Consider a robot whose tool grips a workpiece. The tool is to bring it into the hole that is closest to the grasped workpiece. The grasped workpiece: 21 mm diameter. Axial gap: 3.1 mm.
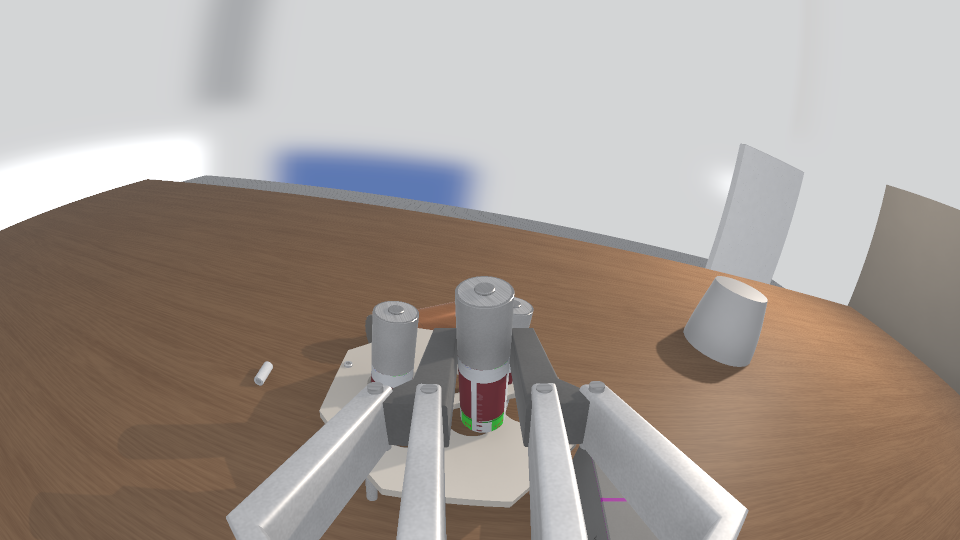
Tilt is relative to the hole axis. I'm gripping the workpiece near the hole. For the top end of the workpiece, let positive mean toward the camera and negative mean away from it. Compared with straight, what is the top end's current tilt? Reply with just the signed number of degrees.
10
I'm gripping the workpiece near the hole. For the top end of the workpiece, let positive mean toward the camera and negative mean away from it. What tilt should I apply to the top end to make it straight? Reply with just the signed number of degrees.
-10
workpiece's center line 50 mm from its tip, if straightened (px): (504, 325)
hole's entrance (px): (469, 417)
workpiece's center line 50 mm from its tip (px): (484, 334)
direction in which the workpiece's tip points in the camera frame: [0.00, 0.86, 0.51]
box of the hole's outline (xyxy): [445, 401, 493, 434]
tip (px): (482, 415)
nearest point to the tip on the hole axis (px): (470, 412)
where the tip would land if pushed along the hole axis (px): (481, 419)
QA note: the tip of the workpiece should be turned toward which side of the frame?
Left
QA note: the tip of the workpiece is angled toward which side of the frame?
Right
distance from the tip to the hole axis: 6 mm
